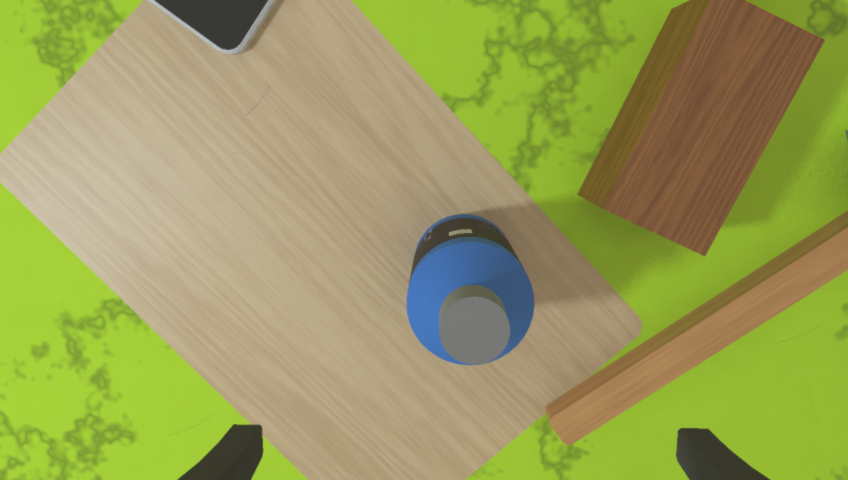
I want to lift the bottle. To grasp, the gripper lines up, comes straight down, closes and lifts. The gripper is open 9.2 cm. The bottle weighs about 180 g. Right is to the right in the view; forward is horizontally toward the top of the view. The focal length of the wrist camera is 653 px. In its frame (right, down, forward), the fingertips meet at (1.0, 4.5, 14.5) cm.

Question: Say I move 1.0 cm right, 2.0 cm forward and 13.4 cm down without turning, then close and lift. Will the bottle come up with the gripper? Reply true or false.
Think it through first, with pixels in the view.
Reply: Open fingertips: (369, 242) and (589, 242)
Their height above the table: 10.2 cm
Way in: clear.
Between the pads: nothing. They close 1.2 cm to the side of it.
Answer: false
